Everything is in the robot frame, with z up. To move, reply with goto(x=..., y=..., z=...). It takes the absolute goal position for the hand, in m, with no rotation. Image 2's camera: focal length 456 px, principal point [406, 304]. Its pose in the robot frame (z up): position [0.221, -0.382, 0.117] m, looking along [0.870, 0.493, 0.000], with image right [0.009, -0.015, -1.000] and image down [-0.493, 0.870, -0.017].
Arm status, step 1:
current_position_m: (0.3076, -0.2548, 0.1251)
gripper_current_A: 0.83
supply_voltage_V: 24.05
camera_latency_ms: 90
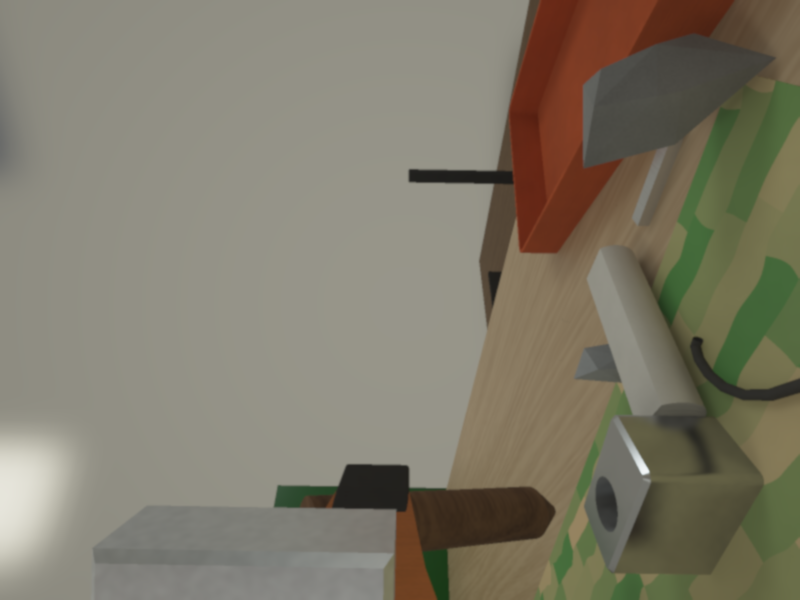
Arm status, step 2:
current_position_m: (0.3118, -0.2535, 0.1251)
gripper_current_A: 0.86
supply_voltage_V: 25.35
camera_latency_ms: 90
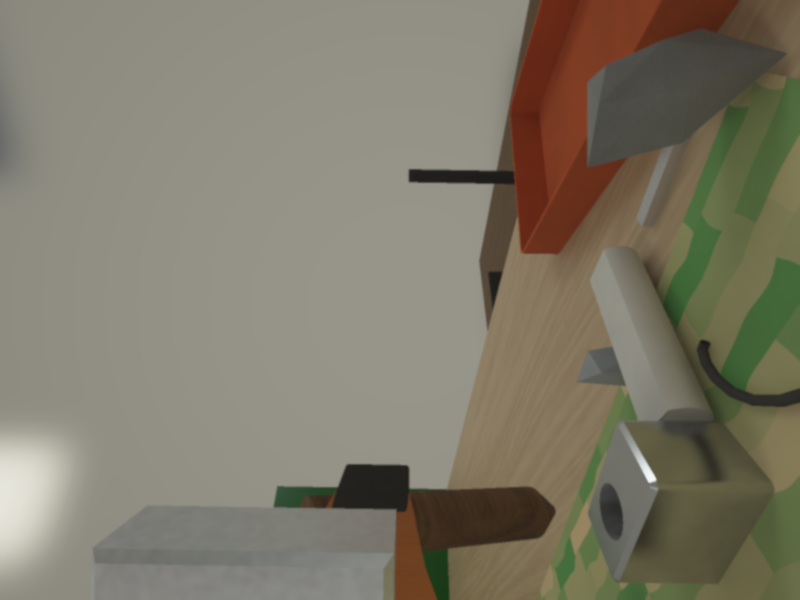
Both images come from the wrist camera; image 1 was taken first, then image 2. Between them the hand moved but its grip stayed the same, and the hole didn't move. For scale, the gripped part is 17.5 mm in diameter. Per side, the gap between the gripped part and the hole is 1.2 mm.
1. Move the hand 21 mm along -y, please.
goto(x=0.3118, y=-0.2745, z=0.1251)
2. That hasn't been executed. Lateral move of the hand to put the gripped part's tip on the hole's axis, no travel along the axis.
goto(x=0.3123, y=-0.2532, z=0.1251)
